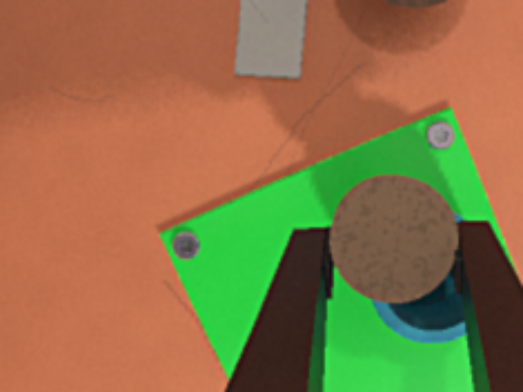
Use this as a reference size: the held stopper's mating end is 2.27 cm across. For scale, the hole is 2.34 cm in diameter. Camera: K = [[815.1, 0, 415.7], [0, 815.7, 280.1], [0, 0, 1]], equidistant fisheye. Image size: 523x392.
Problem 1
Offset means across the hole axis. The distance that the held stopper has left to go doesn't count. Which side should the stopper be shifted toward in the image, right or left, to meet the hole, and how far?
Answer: Right, 11 mm
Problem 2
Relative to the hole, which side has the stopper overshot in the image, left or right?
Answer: Left
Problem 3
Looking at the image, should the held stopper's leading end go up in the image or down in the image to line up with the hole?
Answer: Down
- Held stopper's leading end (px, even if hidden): [383, 223]
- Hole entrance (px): [435, 279]
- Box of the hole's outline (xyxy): [382, 226, 487, 331]
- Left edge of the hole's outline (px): [382, 280]
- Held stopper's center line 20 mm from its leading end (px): [392, 236]
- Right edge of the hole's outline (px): [487, 278]
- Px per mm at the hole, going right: 4.5
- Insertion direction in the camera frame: [-0.13, -0.20, 0.97]
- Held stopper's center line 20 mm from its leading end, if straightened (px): [392, 236]
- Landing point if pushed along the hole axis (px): [383, 223]
